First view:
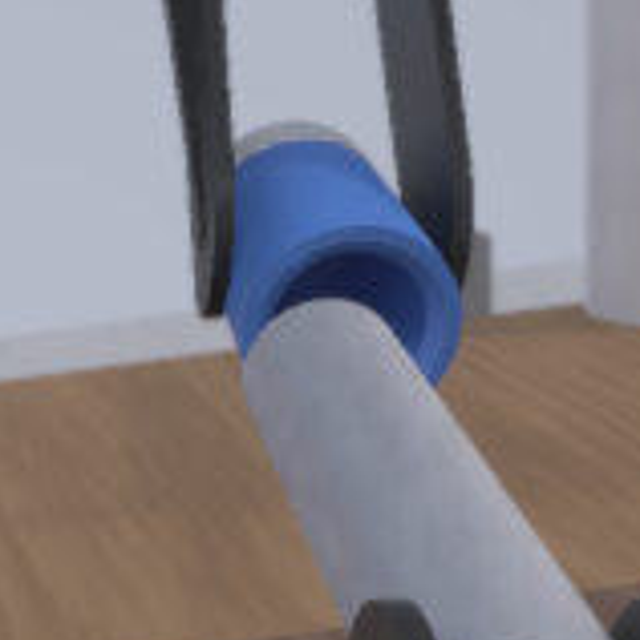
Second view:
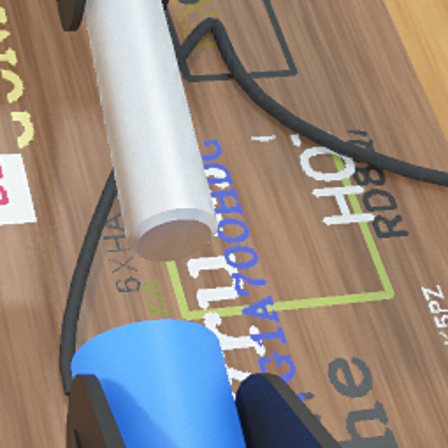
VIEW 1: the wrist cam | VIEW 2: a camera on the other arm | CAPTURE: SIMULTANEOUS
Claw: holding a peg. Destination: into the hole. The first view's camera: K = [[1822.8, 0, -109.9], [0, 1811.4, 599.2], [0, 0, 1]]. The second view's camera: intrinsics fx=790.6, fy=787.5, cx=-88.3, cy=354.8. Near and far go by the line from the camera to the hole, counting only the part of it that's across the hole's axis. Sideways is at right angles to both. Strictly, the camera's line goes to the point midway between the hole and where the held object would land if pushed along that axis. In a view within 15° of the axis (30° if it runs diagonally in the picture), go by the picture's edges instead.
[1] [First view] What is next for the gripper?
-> Move the peg 4.5 mm right and 7.0 mm to the far side. Then slide it straight in.
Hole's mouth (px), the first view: (351, 331)
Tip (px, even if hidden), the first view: (319, 370)
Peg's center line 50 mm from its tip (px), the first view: (453, 607)
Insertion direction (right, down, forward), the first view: [0.03, -0.49, 0.87]
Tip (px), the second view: (173, 241)
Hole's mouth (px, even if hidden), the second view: (144, 358)
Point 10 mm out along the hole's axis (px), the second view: (134, 306)
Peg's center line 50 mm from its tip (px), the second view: (128, 35)
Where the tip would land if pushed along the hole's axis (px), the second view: (197, 345)
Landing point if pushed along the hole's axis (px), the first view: (284, 297)
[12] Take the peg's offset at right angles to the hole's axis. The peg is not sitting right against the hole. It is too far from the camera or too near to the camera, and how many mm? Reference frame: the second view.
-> Too near to the camera, by 1.0 mm.
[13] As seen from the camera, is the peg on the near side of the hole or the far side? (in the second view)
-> near
